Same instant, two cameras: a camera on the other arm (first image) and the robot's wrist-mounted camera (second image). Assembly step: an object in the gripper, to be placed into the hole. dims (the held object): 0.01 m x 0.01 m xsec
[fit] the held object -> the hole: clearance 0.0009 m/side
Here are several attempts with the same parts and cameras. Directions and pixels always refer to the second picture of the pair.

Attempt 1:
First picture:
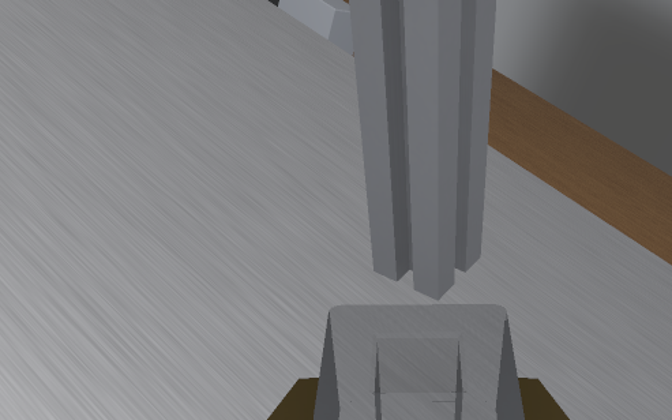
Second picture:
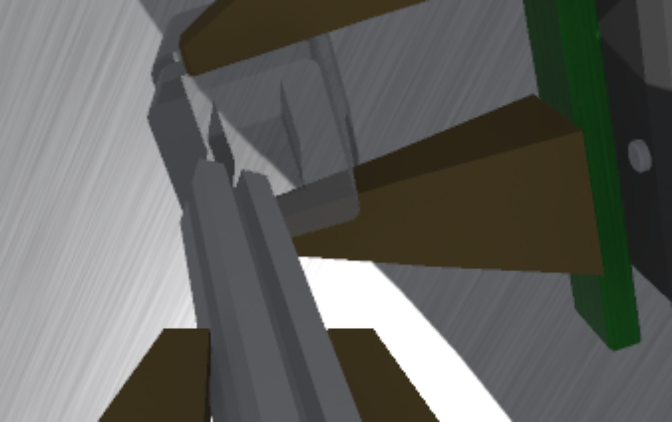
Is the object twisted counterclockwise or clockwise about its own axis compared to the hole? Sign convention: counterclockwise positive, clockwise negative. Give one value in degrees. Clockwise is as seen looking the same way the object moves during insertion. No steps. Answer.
-35
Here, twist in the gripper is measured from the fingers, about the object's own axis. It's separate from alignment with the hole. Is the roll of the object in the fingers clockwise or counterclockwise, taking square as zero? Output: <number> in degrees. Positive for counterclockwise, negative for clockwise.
-18
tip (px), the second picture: [222, 198]
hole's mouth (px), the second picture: [255, 164]

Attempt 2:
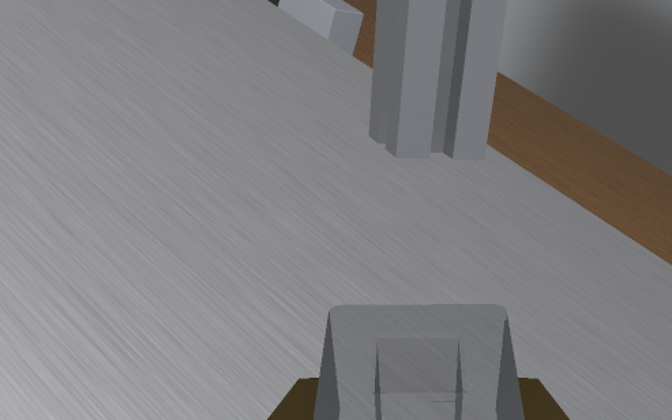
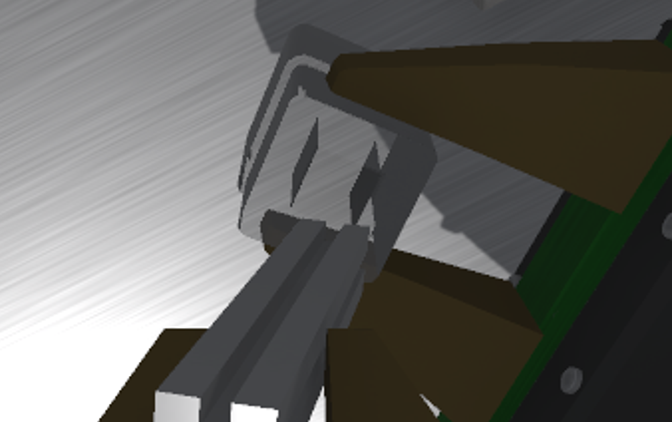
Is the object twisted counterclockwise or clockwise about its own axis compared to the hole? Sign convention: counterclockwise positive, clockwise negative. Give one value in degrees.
+19
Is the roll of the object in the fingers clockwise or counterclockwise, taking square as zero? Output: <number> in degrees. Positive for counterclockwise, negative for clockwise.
-5
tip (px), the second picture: [331, 256]
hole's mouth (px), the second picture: [335, 193]

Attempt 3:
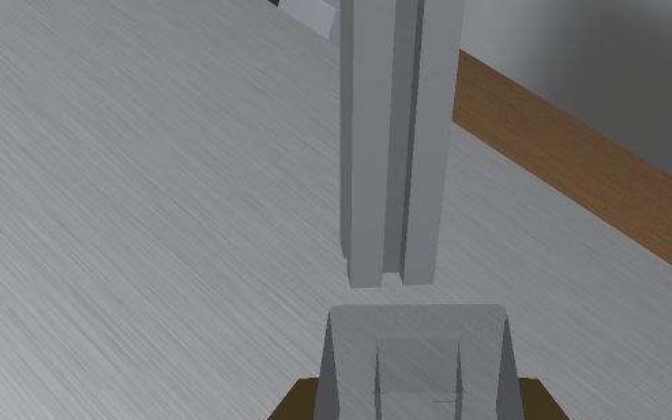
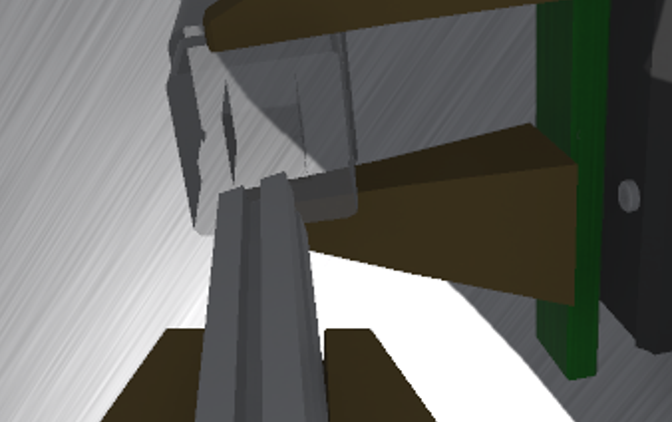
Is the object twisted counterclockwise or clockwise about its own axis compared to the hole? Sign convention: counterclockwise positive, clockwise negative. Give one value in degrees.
+11
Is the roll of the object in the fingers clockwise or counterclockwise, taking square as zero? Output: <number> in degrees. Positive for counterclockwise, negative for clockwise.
+19
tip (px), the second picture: [263, 213]
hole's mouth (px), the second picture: [264, 148]

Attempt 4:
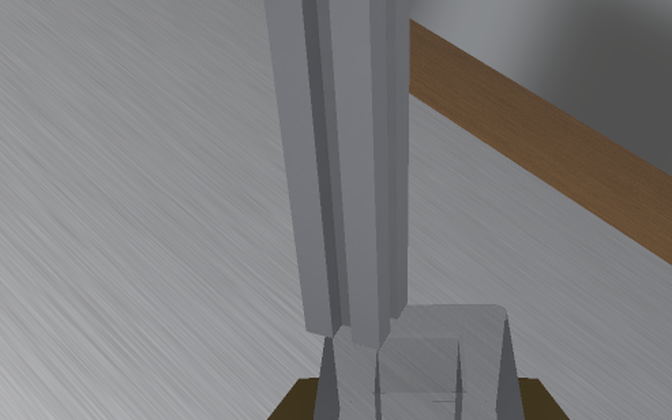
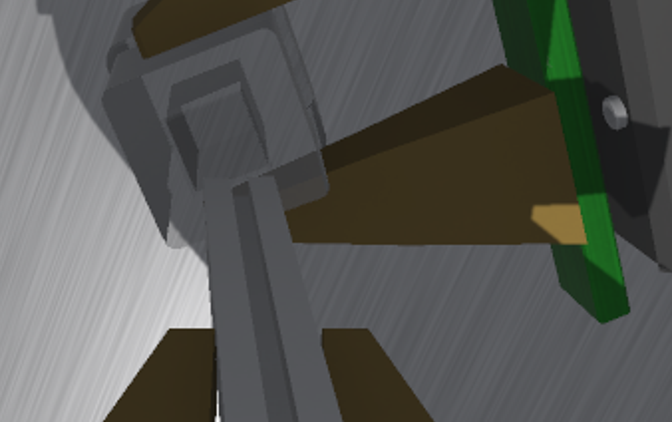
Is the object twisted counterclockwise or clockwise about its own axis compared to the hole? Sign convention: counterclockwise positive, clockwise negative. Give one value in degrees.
-20
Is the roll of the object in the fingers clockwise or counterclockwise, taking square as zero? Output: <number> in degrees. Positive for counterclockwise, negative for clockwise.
0
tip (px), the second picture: [239, 210]
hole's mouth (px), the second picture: [217, 144]
